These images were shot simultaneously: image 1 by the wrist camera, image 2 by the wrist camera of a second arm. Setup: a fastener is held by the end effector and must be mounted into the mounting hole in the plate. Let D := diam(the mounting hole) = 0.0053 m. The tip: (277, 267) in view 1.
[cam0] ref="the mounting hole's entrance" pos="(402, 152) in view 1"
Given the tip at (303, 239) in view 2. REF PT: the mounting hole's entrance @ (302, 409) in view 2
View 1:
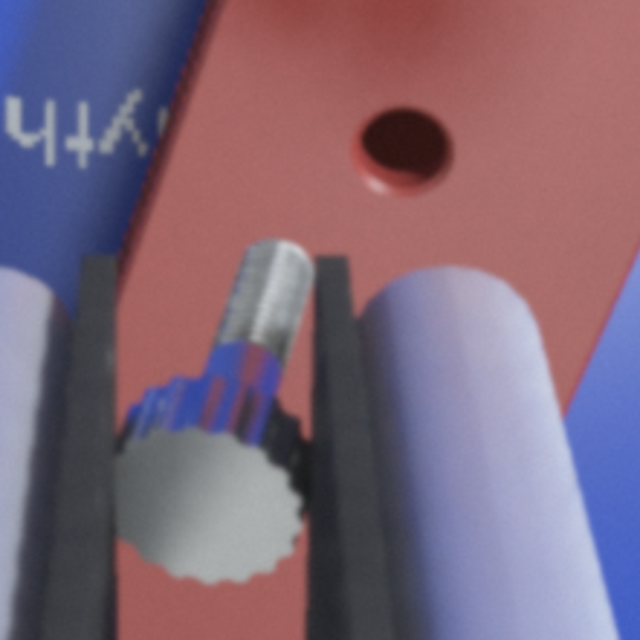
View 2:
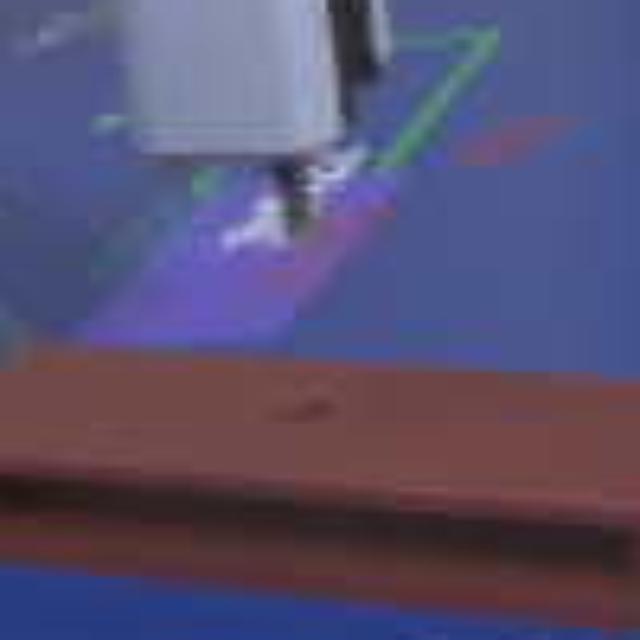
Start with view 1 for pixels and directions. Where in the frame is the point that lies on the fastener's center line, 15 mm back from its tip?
(217, 454)
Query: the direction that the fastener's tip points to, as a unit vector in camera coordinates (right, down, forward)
[0.16, -0.51, 0.84]
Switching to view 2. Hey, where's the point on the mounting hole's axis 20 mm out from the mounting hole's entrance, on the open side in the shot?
(267, 224)
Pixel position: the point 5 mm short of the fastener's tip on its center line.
(292, 192)
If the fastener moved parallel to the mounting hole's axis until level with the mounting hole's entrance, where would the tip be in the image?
(330, 385)
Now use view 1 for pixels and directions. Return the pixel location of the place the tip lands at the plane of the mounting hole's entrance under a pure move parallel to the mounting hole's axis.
(295, 125)
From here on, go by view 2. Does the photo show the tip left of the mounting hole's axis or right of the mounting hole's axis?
right
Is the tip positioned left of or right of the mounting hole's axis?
right
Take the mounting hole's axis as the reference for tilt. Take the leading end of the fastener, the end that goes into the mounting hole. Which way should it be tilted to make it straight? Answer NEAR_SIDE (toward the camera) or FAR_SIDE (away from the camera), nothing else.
FAR_SIDE
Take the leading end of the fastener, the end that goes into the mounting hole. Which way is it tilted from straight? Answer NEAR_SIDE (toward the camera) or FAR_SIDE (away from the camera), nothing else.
NEAR_SIDE
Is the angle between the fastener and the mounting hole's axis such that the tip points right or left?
right
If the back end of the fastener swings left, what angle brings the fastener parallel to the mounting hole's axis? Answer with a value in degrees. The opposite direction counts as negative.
-3
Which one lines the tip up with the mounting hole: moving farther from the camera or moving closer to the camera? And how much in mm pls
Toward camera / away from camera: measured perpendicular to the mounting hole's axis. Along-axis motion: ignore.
closer, 5.5 mm
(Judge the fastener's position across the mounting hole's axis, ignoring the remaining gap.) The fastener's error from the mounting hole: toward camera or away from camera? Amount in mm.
Away from camera, 5.5 mm.
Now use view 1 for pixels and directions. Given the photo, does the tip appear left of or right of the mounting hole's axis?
left
